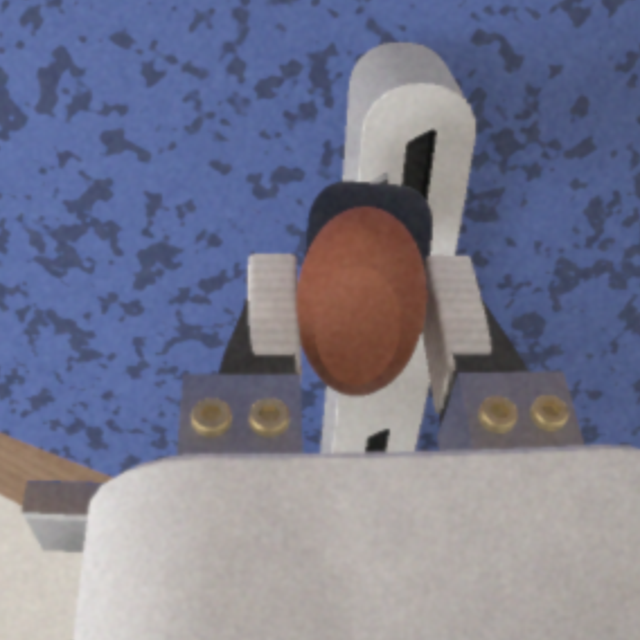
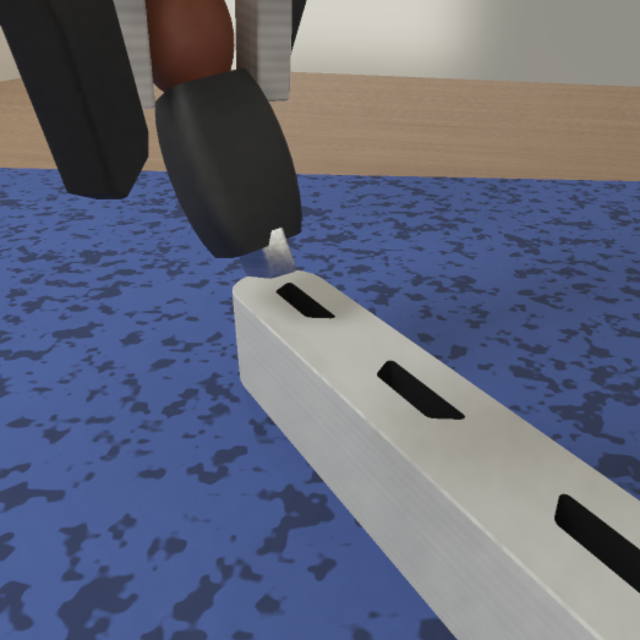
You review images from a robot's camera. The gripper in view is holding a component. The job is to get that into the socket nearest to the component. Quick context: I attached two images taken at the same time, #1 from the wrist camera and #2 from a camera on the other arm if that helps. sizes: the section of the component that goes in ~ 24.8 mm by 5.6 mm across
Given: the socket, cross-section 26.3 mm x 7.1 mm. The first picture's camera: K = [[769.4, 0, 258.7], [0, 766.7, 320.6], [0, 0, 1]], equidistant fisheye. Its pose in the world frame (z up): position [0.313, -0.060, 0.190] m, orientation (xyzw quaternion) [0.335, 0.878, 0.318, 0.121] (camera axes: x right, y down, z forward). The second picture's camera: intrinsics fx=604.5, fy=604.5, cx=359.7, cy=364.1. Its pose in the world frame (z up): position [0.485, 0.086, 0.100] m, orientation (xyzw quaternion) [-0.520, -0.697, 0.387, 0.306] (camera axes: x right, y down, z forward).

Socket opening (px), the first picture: (416, 177)
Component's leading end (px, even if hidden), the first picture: (373, 223)
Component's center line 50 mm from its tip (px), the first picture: (362, 292)
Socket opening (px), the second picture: (301, 301)
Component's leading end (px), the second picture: (267, 273)
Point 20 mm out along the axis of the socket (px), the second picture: (299, 229)
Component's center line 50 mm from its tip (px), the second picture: (188, 57)
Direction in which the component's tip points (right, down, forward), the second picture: [0.29, 0.90, 0.34]
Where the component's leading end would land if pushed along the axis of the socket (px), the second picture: (270, 318)
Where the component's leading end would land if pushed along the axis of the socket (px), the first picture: (366, 195)

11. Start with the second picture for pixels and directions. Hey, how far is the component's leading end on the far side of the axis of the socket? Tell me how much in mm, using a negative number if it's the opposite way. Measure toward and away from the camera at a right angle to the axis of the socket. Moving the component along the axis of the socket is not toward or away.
-10.0

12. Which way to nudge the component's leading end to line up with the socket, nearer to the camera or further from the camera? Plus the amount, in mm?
Further, 10.0 mm

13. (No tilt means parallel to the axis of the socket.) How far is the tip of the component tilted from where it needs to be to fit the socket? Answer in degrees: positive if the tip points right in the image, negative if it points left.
+17°

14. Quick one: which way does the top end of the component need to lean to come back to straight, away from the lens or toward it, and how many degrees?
Toward the lens, 13°

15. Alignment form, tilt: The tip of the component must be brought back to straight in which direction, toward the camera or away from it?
The tip must be brought back 13° away from the camera.
